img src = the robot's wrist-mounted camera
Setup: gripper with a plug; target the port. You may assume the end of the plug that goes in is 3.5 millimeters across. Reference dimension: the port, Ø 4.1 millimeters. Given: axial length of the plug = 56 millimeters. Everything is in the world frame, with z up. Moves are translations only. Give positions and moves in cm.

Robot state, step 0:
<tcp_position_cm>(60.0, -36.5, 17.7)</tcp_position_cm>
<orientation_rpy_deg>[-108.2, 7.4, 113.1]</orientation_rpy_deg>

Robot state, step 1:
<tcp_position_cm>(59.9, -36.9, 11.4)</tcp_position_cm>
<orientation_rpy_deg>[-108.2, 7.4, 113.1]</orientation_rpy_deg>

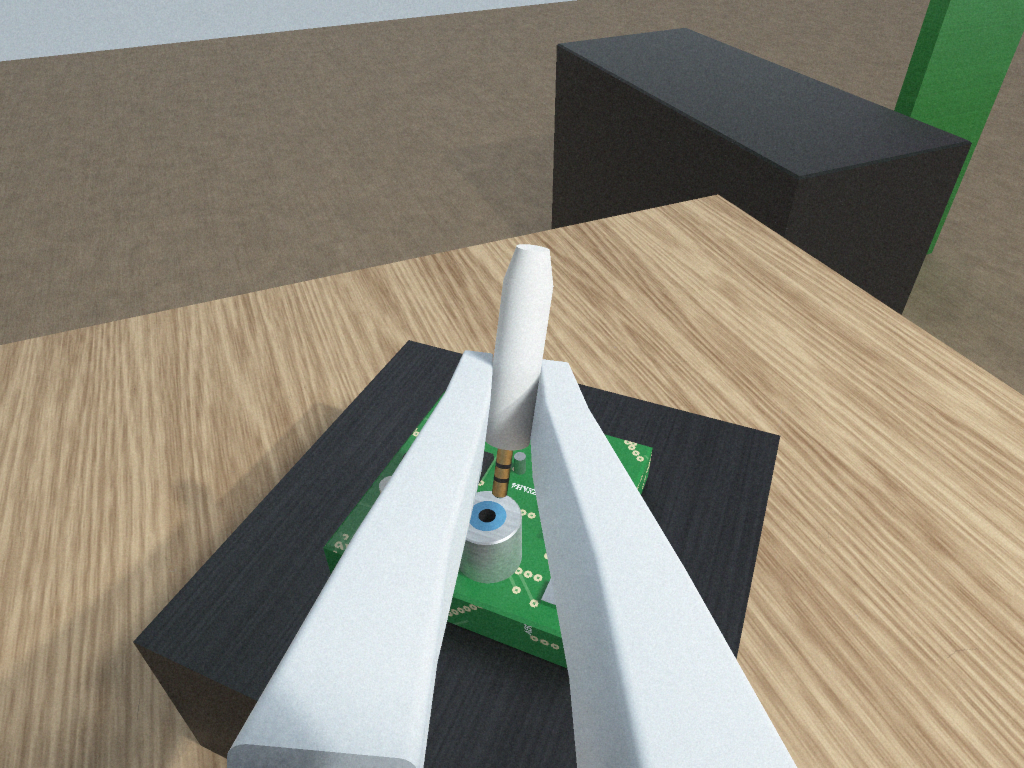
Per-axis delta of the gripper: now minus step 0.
(-0.1, -0.4, -6.3)

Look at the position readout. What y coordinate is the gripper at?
-36.9

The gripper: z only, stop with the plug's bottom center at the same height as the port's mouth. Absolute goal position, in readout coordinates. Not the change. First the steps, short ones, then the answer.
Now at (59.9, -36.9, 11.4)
Move by (0.0, 0.0, -0.9)
x: 59.9 + 0.0 = 59.9
y: -36.9 + 0.0 = -36.9
z: 11.4 - 0.9 = 10.5
=> (59.9, -36.9, 10.5)

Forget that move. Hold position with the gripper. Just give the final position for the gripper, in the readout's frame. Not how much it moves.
(59.9, -36.9, 11.4)
